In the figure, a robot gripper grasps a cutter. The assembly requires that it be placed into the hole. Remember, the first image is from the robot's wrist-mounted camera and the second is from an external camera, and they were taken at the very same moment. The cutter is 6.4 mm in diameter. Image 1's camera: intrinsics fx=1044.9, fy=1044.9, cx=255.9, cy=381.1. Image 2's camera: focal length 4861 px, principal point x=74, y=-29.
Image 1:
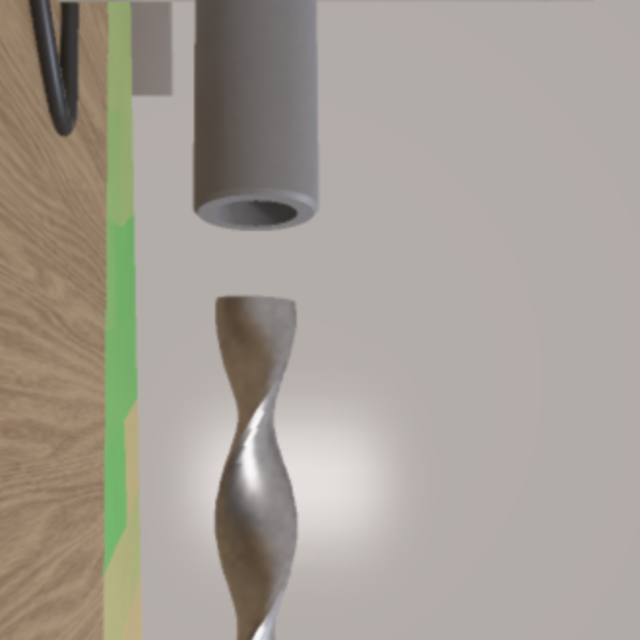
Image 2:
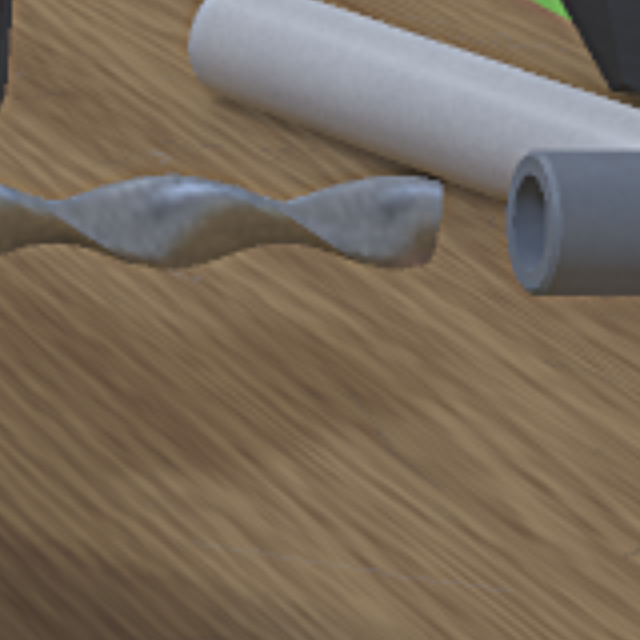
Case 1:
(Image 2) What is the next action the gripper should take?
It's lined up and straight, so push it straight in.
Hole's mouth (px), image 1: x=255, y=213
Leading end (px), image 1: x=255, y=300
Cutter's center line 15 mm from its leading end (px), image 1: x=256, y=492
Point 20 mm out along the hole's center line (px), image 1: x=255, y=465
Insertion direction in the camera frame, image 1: [0.00, -0.99, 0.15]
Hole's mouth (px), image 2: x=529, y=222
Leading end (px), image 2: x=432, y=222
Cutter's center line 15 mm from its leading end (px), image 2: x=222, y=222
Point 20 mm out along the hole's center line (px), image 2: x=250, y=222
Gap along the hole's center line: 7.0 mm
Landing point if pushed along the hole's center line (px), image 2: x=529, y=222
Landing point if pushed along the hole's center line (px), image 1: x=255, y=213
